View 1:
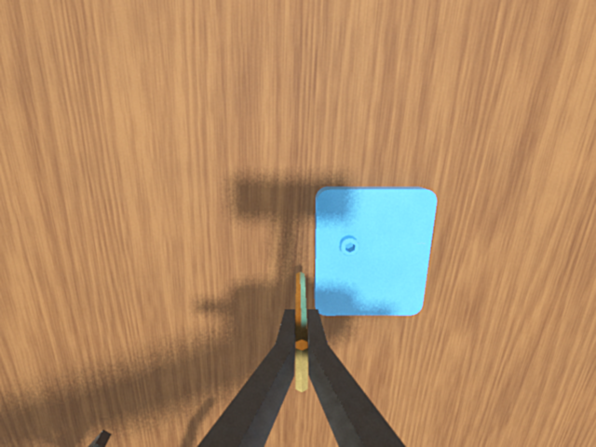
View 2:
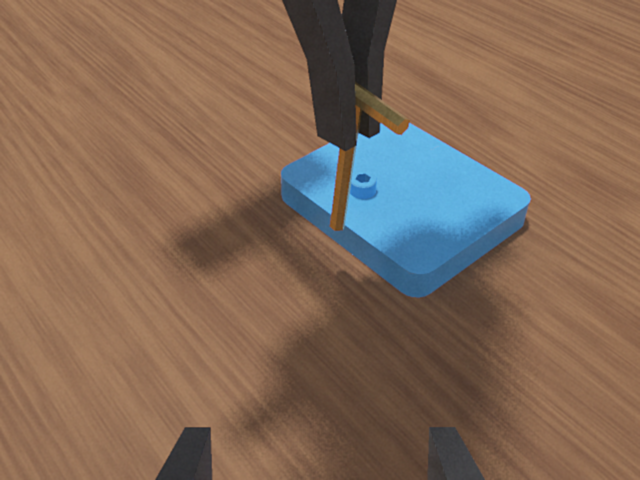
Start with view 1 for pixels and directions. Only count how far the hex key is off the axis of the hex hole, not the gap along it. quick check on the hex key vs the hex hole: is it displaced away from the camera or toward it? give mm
away from the camera, 9.7 mm
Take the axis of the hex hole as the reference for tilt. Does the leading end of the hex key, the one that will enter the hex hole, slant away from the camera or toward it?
toward
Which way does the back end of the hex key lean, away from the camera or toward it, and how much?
Away from the camera, 6 degrees.
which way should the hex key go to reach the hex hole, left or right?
right
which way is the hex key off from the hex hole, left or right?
left
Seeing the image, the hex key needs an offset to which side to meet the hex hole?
The right
